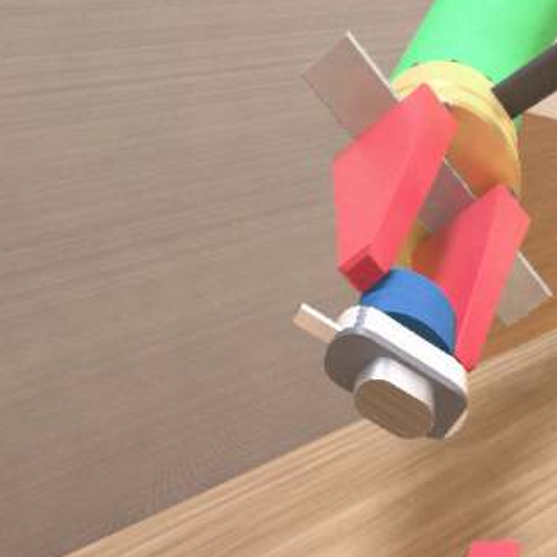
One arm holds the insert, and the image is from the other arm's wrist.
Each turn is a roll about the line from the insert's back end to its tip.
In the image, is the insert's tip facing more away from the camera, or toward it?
toward

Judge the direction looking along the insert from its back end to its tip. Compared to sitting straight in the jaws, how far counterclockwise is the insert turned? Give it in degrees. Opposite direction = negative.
-16.3

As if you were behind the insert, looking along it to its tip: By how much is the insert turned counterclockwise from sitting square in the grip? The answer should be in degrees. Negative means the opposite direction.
-16.3
